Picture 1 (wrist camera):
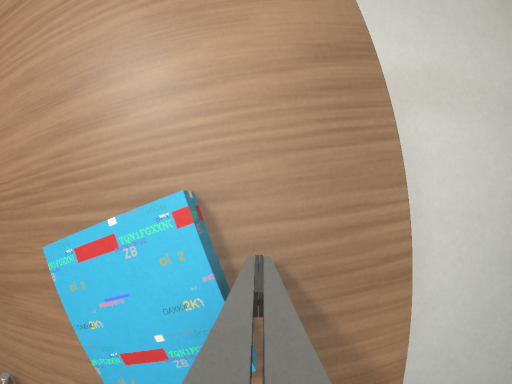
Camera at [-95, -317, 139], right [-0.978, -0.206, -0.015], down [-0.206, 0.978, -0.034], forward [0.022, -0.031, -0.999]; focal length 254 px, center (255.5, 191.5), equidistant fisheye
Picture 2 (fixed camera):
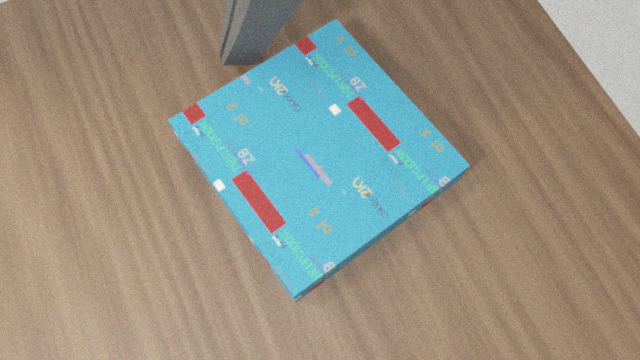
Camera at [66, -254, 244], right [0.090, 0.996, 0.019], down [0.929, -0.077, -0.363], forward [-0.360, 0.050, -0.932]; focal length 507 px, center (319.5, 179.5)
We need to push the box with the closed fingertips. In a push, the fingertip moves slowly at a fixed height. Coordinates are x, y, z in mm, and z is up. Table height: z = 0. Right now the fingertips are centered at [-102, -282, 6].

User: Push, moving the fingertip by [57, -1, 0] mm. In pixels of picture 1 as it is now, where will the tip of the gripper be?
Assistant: [159, 242]

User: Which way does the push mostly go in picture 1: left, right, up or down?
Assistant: left

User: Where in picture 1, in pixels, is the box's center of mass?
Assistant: [139, 306]

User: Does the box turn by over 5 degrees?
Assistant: Yes
